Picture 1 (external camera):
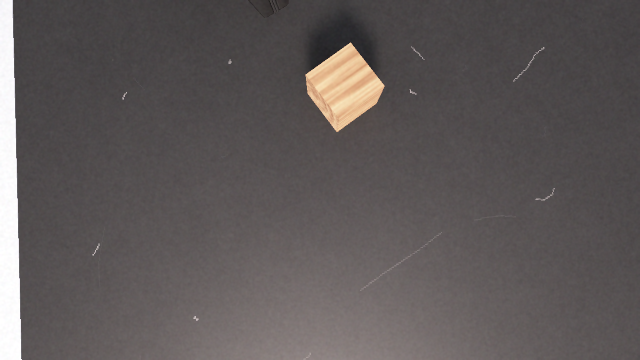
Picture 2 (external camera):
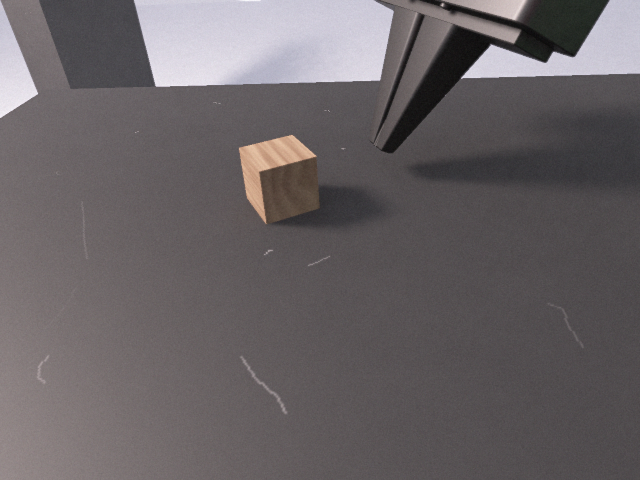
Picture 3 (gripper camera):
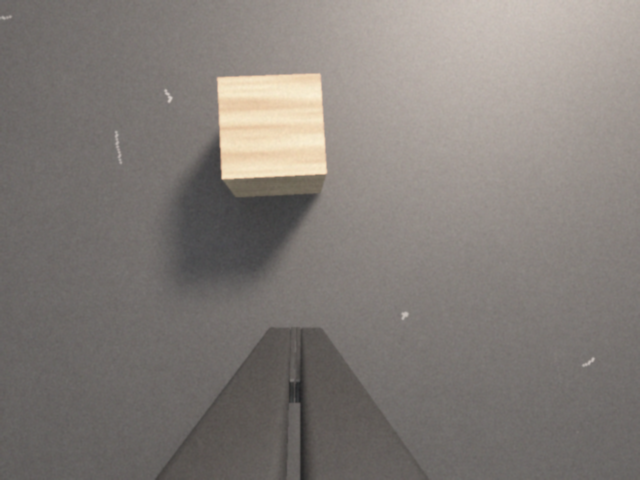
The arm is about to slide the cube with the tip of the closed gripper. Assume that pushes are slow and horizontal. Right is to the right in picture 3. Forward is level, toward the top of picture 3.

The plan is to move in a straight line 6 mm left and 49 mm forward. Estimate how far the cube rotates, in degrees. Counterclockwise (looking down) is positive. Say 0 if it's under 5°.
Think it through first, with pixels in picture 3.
The push goes from (295, 337) to (277, 172).
In picture 3, it goes mostly up.
The center of mass is at (274, 140).
The push's line passes through the center of mass.
Pushing up, through the center of mass, slides it with almost no turn.
Answer: 0

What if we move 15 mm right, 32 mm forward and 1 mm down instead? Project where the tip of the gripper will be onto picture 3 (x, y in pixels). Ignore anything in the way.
(345, 229)
